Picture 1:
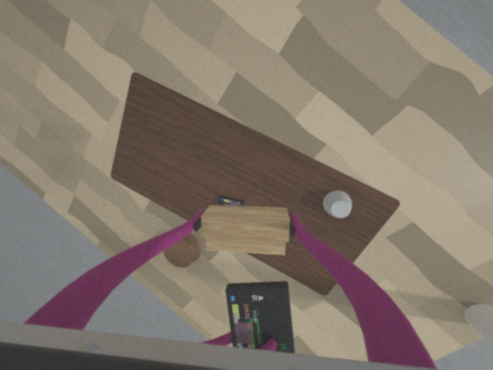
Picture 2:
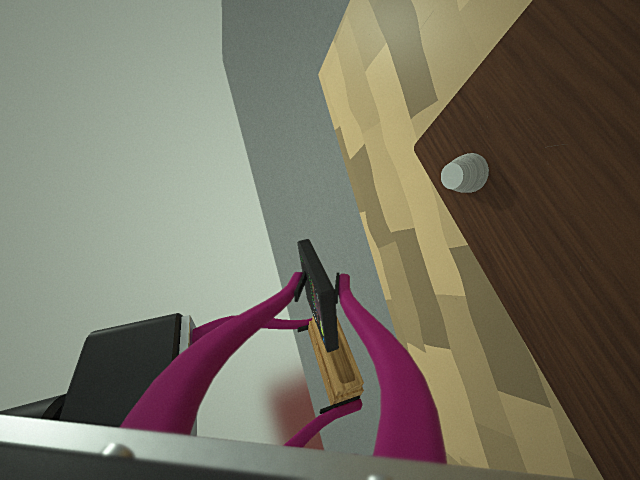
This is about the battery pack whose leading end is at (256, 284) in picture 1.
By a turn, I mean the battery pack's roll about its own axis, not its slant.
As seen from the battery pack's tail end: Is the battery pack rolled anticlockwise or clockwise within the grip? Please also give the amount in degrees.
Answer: 24 deg anticlockwise
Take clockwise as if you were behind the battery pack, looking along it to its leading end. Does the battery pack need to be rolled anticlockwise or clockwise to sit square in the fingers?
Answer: clockwise
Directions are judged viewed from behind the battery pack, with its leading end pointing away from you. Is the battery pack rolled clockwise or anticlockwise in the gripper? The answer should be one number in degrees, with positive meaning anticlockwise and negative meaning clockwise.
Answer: 24
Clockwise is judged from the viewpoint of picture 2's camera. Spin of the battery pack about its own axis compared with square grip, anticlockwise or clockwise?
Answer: anticlockwise
